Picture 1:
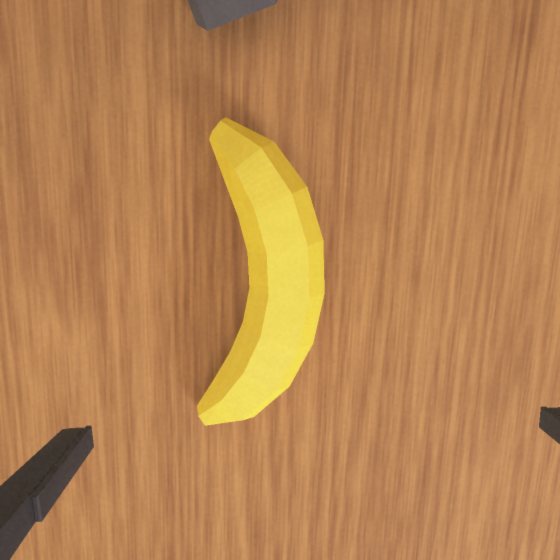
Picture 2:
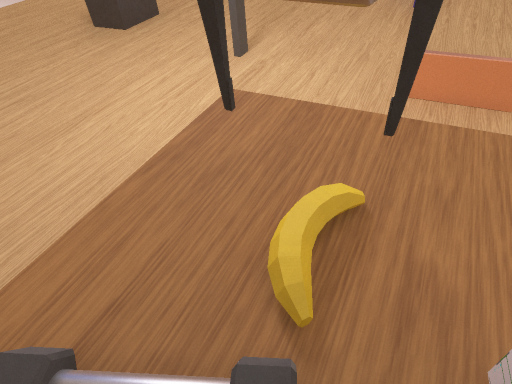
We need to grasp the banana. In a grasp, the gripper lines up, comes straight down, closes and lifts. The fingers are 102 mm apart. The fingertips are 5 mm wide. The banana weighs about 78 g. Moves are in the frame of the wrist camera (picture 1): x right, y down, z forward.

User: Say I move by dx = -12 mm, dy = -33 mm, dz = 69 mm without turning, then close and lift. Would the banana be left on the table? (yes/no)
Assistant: yes

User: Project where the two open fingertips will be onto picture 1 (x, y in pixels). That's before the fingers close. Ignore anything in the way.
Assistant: (140, 285) and (400, 277)

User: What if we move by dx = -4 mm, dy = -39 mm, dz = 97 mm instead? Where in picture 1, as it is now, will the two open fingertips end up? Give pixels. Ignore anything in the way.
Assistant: (179, 271) and (400, 264)

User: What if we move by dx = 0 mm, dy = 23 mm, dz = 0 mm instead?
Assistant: (94, 536) and (538, 514)

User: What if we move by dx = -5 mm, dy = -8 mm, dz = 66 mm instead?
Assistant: (159, 349) and (421, 339)

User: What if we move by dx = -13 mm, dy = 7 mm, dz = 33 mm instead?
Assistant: (100, 418) and (432, 404)

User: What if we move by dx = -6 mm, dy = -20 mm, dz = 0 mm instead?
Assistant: (66, 345) and (513, 329)

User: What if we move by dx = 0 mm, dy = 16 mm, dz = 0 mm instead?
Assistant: (93, 505) and (539, 483)
